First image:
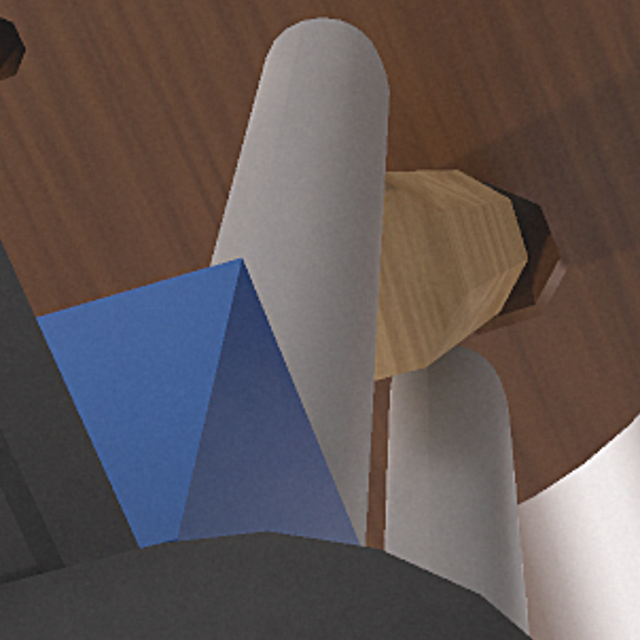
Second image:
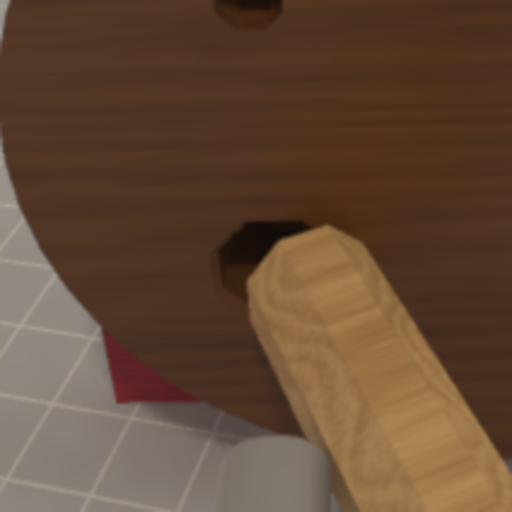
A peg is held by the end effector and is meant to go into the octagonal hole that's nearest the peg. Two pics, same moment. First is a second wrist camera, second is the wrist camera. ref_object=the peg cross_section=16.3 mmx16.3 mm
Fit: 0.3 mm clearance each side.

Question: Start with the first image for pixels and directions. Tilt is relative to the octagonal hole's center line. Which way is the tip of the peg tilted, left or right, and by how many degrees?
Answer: Right, 8 degrees
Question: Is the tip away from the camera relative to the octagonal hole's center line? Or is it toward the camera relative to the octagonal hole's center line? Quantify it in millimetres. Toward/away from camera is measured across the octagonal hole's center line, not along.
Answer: Toward, 3.4 mm
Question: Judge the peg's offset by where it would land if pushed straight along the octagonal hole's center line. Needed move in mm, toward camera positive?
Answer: -3.4 mm
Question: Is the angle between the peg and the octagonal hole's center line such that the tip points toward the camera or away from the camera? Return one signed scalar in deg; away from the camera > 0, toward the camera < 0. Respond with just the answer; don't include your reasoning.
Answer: +25
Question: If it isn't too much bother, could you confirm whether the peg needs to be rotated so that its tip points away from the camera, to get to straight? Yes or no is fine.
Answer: No
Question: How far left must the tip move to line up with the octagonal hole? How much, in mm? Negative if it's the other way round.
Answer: -3.6
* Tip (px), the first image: (450, 248)
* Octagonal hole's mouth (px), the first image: (482, 257)
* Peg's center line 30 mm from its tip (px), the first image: (401, 264)
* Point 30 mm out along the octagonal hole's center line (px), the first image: (492, 407)
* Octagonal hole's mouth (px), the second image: (280, 273)
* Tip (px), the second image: (306, 281)
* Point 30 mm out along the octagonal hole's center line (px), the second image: (249, 466)
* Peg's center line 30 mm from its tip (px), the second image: (402, 453)
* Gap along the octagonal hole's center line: 3.9 mm
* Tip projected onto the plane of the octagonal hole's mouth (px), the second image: (309, 260)
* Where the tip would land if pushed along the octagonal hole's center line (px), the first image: (449, 231)
